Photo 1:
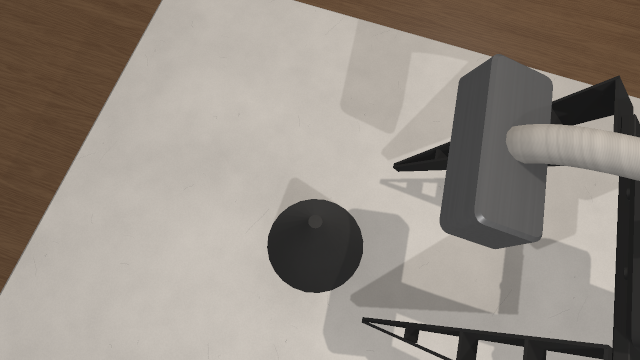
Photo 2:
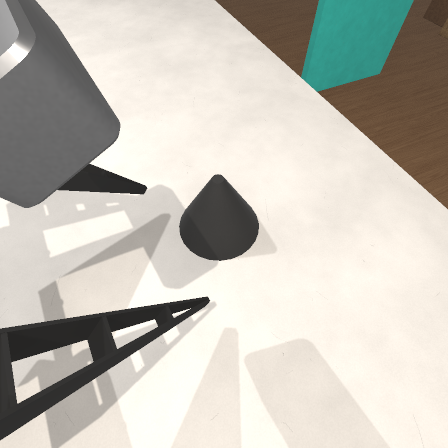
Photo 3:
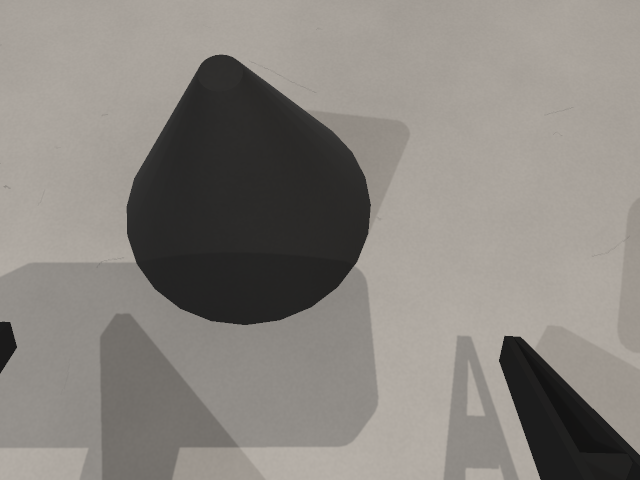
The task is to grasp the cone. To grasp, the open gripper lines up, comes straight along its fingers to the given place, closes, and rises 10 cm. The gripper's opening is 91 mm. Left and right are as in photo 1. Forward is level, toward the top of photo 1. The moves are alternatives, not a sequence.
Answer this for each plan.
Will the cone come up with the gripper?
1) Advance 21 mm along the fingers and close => No
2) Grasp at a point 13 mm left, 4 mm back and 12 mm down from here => No
